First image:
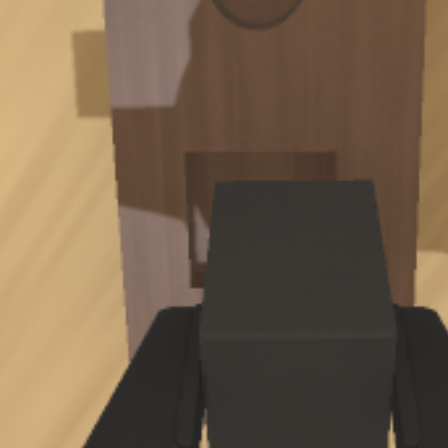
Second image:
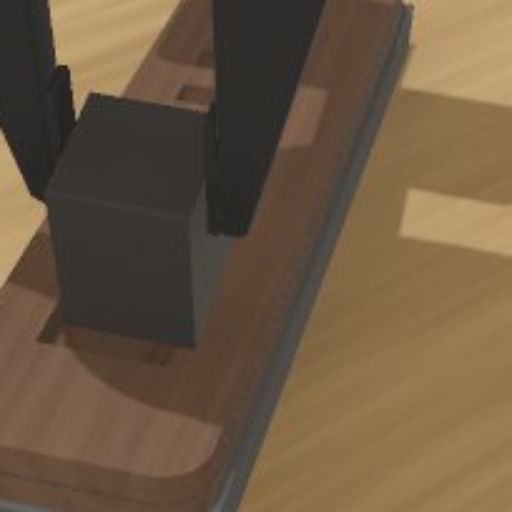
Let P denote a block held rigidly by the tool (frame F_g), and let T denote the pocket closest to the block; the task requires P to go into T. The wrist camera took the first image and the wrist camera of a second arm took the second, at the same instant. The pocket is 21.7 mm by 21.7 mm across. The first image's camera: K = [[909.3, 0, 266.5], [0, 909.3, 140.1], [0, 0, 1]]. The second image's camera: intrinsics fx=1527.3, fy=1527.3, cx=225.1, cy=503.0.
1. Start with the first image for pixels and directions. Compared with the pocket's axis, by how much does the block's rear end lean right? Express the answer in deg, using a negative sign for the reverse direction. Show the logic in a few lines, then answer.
Leading end at [294, 241]
20 mm back along its center line: [296, 343]
If it were straight, that would be at [294, 311]
The difference has a component of 4.0 px right
At about 8.38 px/mm, that's 4.0 / 8.38 = 0.5 mm
Its rear end leans asin(0.5 / 20) = 1° that way, so its leading end points left
So: 1
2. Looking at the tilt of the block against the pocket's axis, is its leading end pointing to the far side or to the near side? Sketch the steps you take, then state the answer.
Leading end at [294, 241]
20 mm back along its center line: [296, 343]
If it were straight, that would be at [294, 311]
The difference has a component of 34.2 px to the far side
At about 7.41 px/mm, that's 34.2 / 7.41 = 4.6 mm
Its rear end leans asin(4.6 / 20) = 13° that way, so its leading end points to the near side
So: Near side
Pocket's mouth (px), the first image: [261, 221]
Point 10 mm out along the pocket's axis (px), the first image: [259, 251]
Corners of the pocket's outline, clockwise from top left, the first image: [184, 152], [336, 151], [335, 288], [190, 288]
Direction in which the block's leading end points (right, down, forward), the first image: [0.01, -0.52, 0.85]
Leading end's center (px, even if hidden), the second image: [149, 288]
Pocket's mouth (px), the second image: [121, 313]
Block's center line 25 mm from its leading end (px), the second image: [139, 174]
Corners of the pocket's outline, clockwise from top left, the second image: [79, 264], [204, 287], [167, 367], [35, 341]
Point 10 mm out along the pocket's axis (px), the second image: [120, 262]
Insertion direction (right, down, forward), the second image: [-0.03, 0.71, 0.70]
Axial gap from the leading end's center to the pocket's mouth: 6.3 mm
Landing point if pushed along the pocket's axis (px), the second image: [149, 320]
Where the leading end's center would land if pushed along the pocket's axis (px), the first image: [294, 223]
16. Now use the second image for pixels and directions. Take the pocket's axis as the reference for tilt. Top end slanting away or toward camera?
toward
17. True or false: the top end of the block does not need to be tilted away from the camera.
False
